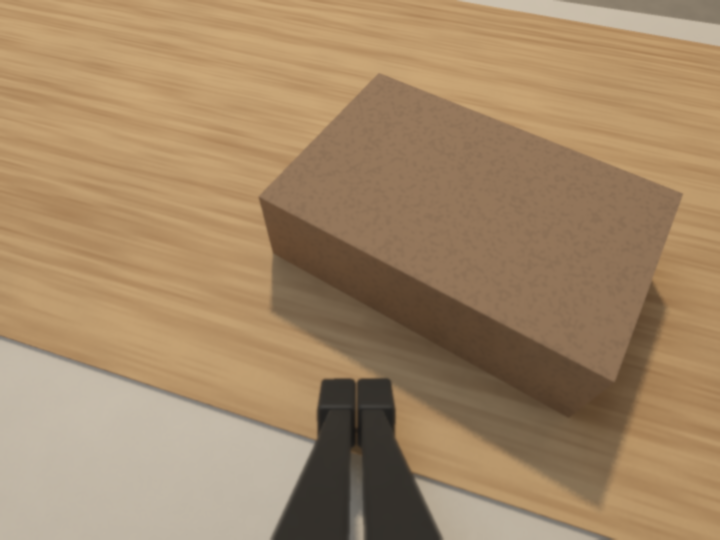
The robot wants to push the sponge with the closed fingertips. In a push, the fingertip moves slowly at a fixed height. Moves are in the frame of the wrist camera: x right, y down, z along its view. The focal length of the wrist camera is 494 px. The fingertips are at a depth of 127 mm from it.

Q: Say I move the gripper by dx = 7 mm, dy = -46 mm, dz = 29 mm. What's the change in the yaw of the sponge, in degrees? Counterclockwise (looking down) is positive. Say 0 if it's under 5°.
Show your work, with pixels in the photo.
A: The push goes from (356, 397) to (378, 229).
In the photo, it goes mostly up.
The center of mass is at (462, 225). Projected to the push's height, it's at (459, 238).
The push's line passes left of the center of mass.
Pushing up, left of the center of mass, turns it clockwise.
Answer: -24
